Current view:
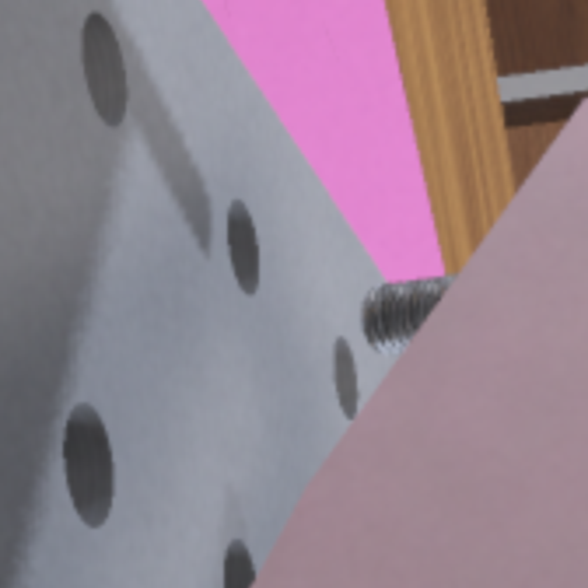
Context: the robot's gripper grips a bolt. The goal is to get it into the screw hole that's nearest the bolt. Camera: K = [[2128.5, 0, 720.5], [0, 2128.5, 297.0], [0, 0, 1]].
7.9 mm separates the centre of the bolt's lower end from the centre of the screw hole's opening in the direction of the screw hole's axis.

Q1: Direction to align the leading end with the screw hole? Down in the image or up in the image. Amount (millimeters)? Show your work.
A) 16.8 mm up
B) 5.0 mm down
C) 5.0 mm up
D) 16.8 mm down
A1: Leading end at (383, 320), screw hole at (243, 247)
Gap along the axis ≈ 7.9 mm
Pushed straight in, it lands at (242, 338)
Its miss has a component of 90.4 px down in the image
Scale that way ≈ 18.22 px/mm
Offset = 90.4 / 18.22 = 5.0 mm
Answer: C
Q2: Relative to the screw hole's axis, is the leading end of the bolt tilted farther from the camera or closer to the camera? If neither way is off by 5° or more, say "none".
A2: farther
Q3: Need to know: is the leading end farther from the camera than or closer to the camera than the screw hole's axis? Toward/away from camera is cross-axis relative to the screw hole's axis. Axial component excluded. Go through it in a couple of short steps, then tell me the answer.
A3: Leading end at (383, 320), screw hole at (243, 247)
Gap along the axis ≈ 7.9 mm
Pushed straight in, it lands at (242, 338)
Its miss has a component of 14.4 px closer to the camera
Scale that way ≈ 5.49 px/mm
Offset = 14.4 / 5.49 = 2.6 mm
Answer: closer
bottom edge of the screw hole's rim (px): (250, 296)
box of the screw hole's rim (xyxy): [227, 198, 259, 296]
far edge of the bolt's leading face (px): (406, 316)
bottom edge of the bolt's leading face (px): (388, 356)
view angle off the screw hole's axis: 73°
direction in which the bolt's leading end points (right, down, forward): [-0.85, 0.10, 0.52]
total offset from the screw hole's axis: 5.6 mm
